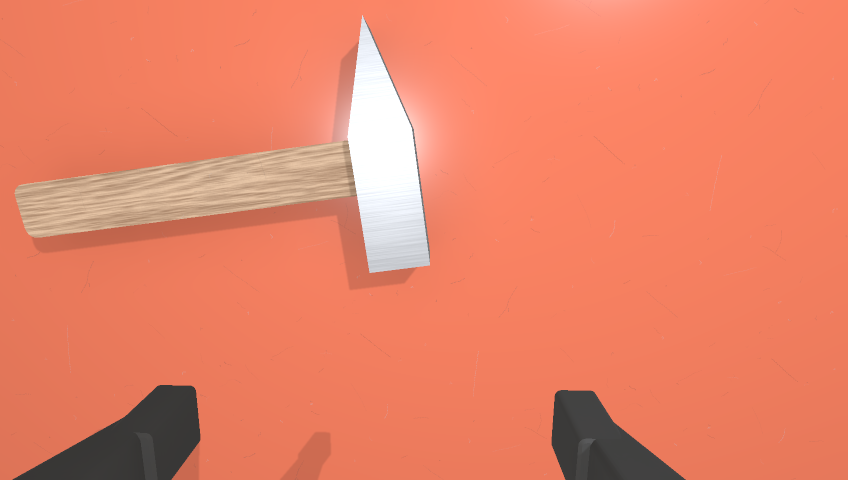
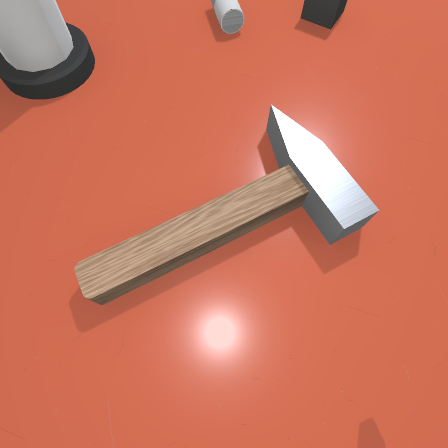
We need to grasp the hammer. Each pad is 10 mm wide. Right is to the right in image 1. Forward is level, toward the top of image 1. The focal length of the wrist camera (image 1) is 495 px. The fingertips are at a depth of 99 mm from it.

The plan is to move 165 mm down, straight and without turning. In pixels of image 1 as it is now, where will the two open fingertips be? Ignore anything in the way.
[340, 239] and [475, 241]

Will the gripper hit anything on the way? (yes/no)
no
